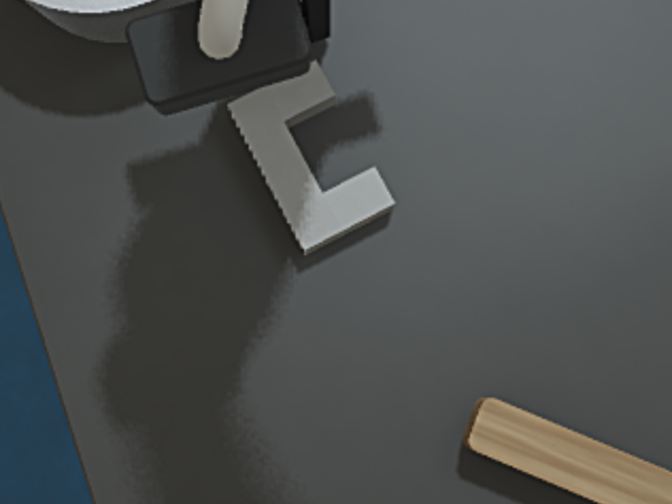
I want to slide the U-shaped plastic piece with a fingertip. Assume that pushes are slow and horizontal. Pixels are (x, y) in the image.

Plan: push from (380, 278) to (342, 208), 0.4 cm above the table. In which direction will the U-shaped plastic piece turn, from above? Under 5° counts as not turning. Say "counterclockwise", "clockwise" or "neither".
neither
